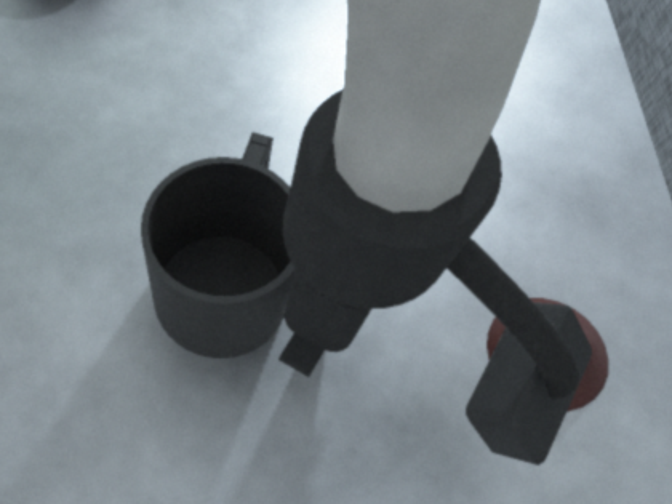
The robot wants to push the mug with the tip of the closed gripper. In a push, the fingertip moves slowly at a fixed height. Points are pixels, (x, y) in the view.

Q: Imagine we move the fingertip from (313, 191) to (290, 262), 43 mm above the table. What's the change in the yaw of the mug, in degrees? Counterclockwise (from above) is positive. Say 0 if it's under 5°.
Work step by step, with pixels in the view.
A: In the view, it goes mostly down.
The center of mass is at (225, 260). Projected to the push's height, it's at (225, 252).
The push's line passes right of the center of mass.
Pushing down, right of the center of mass, turns it clockwise.
Answer: -28
